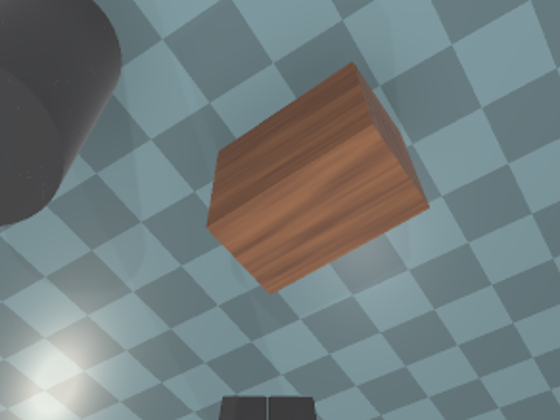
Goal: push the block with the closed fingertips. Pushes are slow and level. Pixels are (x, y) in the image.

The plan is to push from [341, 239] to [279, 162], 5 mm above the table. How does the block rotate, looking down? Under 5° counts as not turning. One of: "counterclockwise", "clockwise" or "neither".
clockwise

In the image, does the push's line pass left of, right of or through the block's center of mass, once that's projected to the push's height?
Left of it

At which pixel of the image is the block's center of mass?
[312, 176]

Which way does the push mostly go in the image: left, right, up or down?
up
